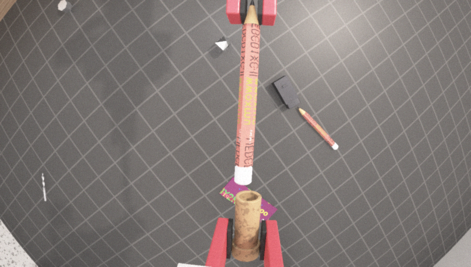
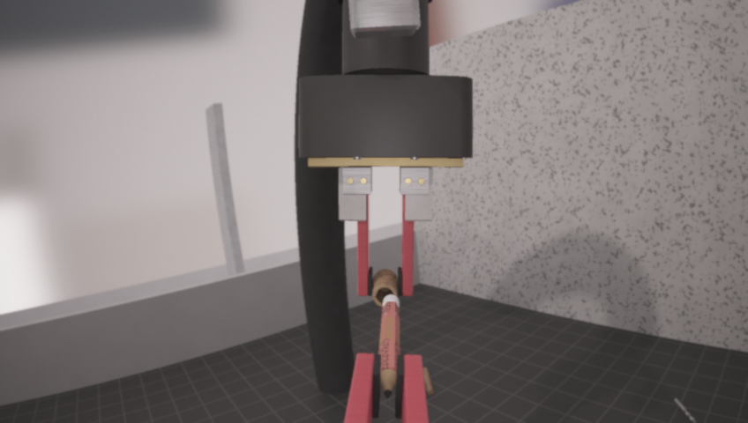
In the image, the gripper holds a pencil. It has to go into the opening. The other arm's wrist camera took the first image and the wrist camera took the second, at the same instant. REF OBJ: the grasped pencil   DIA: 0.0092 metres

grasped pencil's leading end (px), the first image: (242, 182)
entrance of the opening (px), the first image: (248, 195)
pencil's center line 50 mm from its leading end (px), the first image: (248, 89)
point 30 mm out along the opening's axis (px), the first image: (250, 143)
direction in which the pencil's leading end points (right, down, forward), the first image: [-0.05, 0.99, 0.15]
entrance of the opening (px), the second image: (385, 296)
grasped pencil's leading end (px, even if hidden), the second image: (391, 301)
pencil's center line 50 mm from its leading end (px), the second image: (389, 339)
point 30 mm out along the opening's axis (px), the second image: (384, 310)
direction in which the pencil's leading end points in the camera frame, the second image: [0.05, -0.15, 0.99]
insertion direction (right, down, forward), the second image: [0.03, -0.05, 1.00]
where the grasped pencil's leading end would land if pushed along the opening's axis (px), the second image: (390, 298)
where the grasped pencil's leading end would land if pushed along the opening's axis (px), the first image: (242, 194)
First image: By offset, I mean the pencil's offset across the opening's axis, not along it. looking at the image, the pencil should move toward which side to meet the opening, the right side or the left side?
the right side
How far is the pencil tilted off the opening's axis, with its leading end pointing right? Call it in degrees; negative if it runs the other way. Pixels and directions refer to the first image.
-1.2
